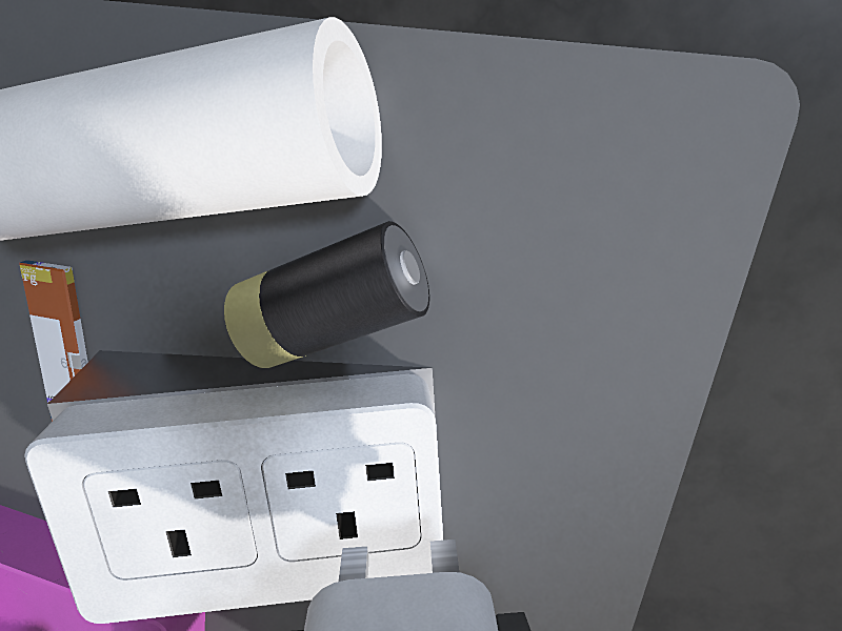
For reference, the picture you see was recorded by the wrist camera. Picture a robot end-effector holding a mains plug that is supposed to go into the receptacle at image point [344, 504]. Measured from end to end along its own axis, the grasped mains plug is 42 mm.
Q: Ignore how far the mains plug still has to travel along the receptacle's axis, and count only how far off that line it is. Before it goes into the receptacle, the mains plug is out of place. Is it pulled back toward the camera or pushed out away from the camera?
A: Pushed out
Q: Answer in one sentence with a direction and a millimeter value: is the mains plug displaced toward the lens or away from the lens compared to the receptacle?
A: It is displaced 8.1 mm away from the lens.
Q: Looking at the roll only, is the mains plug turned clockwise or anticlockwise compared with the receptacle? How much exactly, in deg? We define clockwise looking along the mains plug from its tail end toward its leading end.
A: 0°
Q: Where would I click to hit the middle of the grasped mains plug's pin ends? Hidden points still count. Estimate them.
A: (402, 578)
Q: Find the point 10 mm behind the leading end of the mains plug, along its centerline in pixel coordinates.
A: (402, 609)
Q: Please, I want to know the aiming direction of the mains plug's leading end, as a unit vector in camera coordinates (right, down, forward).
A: [-0.04, -0.34, 0.94]
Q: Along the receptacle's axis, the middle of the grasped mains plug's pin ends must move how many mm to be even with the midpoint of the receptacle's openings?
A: 20.1 mm
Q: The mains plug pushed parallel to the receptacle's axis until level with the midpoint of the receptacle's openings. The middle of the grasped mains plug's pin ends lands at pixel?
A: (398, 525)
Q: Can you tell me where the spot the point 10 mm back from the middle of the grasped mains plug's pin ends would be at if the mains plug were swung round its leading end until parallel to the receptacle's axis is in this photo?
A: (404, 609)
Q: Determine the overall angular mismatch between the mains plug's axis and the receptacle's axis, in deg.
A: 3
